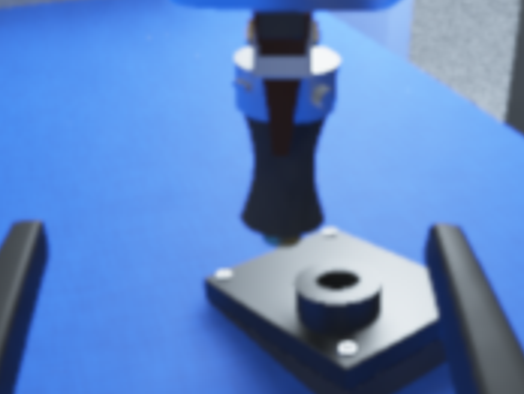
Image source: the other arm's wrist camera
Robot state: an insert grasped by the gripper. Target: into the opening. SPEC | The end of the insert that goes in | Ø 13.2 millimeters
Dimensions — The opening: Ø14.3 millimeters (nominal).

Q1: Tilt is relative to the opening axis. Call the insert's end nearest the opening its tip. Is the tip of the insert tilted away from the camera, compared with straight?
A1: Yes

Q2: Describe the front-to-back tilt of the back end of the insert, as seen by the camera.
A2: Leaning toward the camera

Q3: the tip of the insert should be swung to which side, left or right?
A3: right

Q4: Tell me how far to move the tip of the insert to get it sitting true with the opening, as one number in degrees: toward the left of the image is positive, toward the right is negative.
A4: -5°

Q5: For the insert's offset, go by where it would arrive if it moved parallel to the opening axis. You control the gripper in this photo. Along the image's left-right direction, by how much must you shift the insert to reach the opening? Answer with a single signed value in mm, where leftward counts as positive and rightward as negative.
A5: -16.8 mm

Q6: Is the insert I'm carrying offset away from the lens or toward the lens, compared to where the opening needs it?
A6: It's offset away from the lens.

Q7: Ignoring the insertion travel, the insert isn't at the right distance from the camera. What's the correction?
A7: Bring it closer to the camera.
